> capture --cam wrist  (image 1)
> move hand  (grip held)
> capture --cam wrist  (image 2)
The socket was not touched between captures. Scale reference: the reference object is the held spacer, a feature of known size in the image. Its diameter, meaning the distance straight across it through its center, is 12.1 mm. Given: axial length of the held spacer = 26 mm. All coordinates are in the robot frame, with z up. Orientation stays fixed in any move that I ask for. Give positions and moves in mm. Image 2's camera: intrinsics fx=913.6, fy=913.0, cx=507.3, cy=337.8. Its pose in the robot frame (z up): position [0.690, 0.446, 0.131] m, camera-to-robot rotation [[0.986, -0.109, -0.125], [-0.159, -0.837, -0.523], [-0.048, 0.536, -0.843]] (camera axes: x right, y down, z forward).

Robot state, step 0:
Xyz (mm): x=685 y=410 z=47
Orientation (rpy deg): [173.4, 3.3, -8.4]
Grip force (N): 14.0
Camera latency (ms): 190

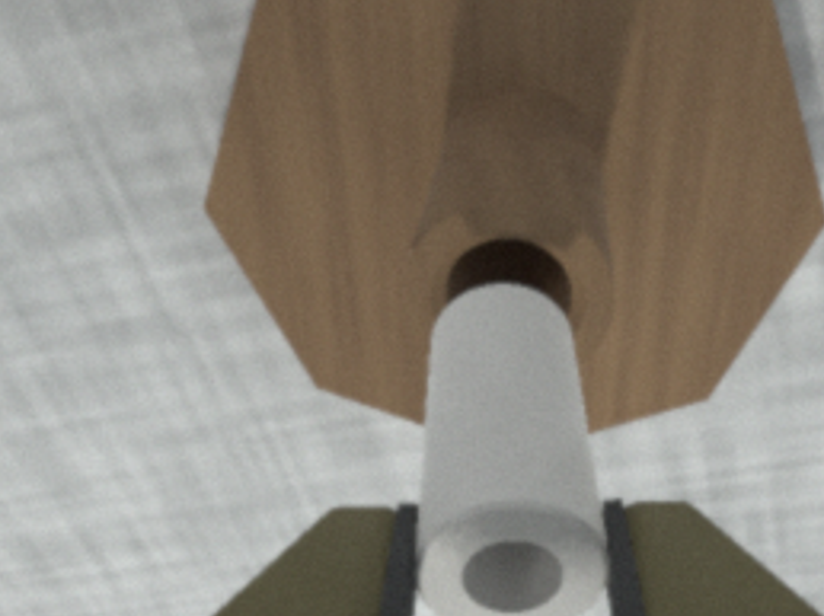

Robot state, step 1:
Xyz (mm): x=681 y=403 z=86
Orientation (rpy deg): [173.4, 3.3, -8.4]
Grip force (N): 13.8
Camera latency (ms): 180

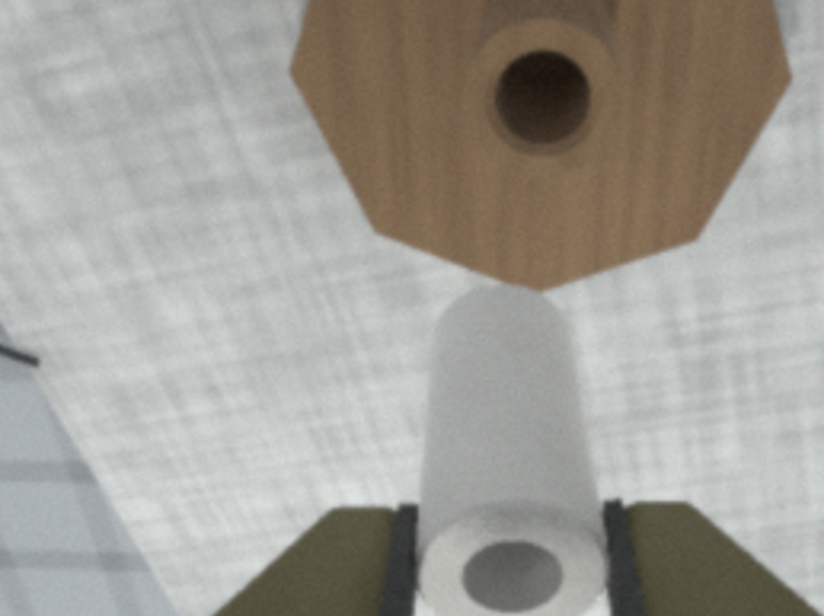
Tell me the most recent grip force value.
13.8 N
